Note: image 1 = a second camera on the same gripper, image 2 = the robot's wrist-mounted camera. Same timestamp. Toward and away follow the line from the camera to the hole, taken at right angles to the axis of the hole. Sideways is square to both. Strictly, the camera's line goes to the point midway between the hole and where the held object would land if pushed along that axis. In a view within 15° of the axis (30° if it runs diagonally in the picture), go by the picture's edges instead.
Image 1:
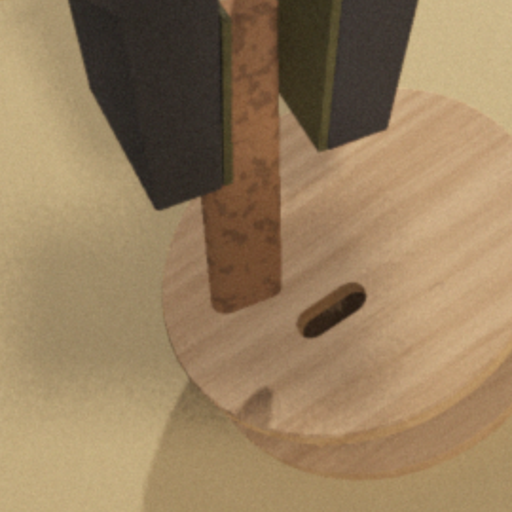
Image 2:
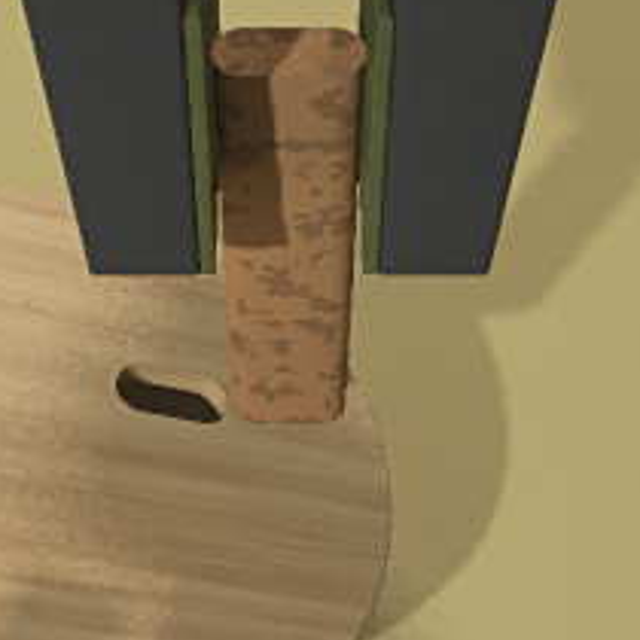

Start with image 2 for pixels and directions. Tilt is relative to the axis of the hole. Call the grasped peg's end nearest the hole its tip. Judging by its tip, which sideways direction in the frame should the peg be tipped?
Left
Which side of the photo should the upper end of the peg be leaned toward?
The right.
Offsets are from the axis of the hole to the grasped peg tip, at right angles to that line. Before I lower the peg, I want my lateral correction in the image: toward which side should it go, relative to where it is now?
The left.
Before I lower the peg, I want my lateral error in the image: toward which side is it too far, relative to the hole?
The right.
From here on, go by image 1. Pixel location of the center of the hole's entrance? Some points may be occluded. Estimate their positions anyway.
x=331, y=310
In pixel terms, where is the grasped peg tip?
x=246, y=294
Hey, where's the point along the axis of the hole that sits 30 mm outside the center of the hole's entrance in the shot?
x=265, y=212
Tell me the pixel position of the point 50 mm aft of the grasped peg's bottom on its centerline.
x=232, y=32
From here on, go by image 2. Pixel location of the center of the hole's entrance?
x=172, y=394
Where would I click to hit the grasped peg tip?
x=289, y=403
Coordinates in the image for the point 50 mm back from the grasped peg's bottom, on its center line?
x=289, y=79
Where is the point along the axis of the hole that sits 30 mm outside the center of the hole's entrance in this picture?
x=271, y=245
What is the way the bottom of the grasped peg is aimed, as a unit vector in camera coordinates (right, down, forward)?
[0.00, 0.44, 0.90]
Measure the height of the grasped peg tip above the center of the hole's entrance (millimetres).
10.3 mm
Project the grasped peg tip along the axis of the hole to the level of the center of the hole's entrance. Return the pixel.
x=254, y=446
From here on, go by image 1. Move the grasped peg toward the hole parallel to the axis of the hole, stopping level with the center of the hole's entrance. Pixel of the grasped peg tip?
x=269, y=323
